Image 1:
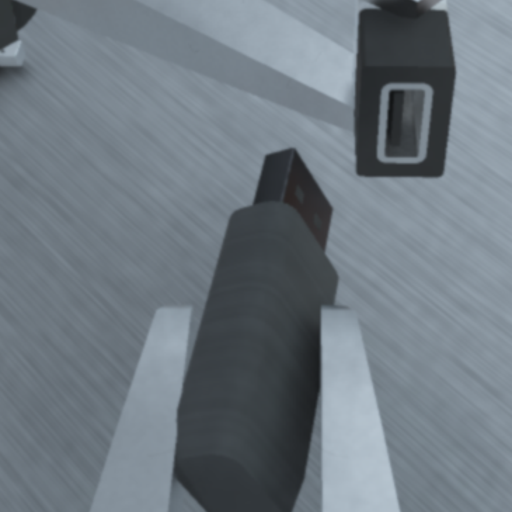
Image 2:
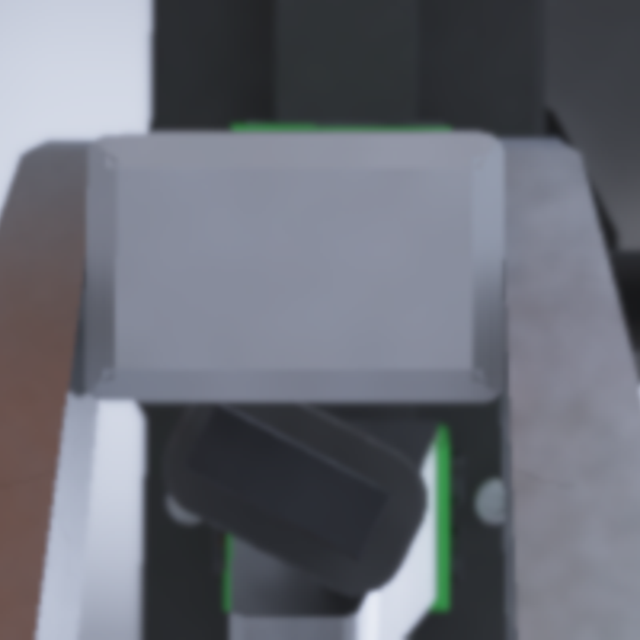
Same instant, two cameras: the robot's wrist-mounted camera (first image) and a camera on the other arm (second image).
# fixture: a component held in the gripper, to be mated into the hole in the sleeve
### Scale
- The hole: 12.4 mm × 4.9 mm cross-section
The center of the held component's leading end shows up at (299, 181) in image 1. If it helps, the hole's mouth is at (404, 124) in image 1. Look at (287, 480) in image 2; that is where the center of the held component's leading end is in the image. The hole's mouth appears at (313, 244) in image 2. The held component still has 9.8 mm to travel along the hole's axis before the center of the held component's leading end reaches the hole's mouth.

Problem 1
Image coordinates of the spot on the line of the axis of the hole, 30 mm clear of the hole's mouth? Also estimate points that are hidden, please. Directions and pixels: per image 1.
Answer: (418, 289)
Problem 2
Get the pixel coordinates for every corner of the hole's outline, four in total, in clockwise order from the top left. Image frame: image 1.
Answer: (389, 88), (425, 89), (418, 157), (383, 157)
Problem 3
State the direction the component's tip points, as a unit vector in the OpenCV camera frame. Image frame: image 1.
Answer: [0.15, -0.67, 0.73]
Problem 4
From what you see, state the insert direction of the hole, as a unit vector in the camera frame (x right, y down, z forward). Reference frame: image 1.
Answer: [0.01, -0.67, 0.74]
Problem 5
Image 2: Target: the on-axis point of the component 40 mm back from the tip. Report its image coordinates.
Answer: (307, 487)
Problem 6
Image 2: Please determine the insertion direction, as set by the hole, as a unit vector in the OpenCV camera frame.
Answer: [0.00, -0.13, -0.99]
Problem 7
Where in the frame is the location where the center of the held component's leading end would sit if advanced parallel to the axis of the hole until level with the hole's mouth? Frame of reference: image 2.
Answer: (279, 504)
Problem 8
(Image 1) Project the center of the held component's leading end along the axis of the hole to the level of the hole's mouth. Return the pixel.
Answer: (300, 132)
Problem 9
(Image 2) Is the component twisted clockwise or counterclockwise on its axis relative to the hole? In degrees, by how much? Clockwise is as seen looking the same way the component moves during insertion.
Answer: Counterclockwise, 27°
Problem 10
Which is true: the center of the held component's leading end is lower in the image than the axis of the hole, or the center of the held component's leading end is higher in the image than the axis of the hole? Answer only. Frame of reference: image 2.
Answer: Lower
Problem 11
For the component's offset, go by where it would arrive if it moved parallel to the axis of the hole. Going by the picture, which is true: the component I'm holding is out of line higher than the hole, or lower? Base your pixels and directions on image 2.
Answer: lower
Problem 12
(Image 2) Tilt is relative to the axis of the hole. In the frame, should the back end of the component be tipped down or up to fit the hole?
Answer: up
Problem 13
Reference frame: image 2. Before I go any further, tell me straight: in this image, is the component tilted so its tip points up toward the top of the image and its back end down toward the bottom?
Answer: Yes
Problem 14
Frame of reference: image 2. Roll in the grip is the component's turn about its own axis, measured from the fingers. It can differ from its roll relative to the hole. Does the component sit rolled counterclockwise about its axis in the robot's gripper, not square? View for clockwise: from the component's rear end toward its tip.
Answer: Yes
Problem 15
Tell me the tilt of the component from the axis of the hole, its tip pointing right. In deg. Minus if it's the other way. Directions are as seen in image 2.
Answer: 1
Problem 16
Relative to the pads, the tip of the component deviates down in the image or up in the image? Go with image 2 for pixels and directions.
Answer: Up
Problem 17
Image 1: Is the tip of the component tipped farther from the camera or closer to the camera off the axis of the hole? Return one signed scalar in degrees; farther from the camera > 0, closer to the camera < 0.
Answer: 0
